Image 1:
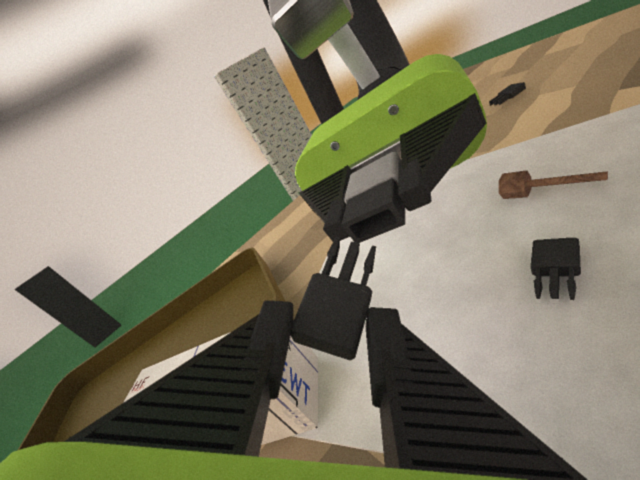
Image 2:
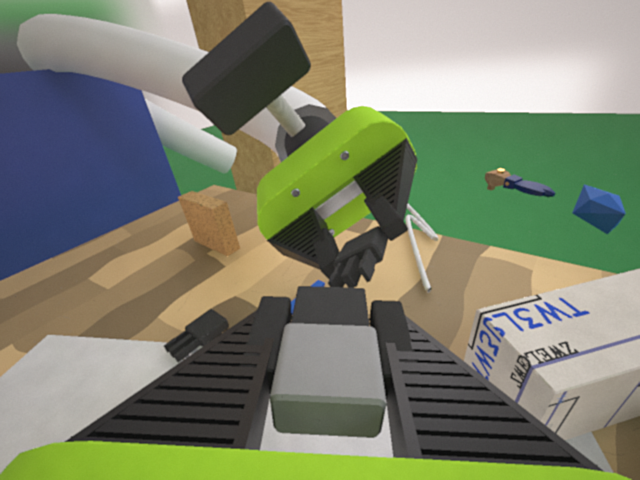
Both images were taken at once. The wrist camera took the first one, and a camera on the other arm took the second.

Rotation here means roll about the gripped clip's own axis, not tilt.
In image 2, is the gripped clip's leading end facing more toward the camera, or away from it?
toward
